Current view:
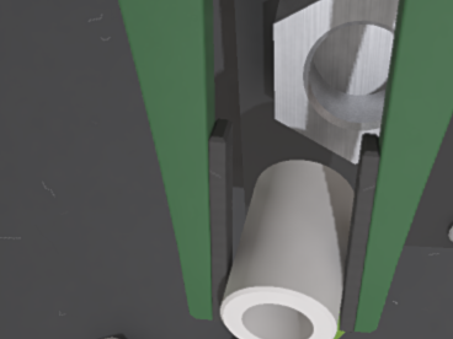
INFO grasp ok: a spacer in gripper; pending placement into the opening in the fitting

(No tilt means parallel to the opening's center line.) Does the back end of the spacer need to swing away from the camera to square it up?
No
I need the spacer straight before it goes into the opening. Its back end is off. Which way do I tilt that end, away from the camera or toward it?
Toward the camera.
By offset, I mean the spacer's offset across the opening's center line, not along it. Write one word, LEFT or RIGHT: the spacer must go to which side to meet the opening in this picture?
RIGHT
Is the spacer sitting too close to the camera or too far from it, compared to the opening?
Too far
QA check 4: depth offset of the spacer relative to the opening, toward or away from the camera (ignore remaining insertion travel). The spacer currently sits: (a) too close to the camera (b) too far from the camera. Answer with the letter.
b
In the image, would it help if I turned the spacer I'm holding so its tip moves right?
No
